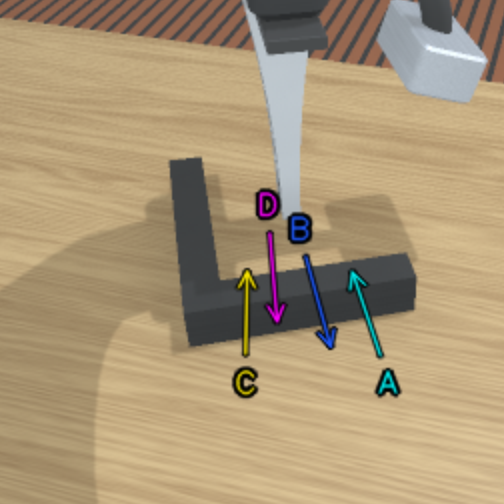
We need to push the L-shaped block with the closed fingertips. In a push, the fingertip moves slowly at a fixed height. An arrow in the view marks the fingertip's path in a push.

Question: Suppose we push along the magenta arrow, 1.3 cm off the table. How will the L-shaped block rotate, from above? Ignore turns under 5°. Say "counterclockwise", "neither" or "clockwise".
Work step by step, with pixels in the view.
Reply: The push goes from (269, 232) to (277, 321).
In the view, it goes mostly down.
The center of mass is at (246, 264).
The push's line passes right of the center of mass.
Pushing down, right of the center of mass, turns it clockwise.
Answer: clockwise
